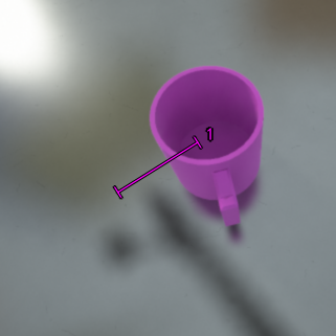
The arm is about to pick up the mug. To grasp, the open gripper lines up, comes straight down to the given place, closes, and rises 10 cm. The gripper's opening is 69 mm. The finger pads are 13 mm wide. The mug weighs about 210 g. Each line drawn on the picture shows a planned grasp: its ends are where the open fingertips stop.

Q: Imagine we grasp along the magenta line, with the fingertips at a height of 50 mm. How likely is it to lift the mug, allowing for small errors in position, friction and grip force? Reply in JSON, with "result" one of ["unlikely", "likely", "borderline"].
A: {"result": "likely"}
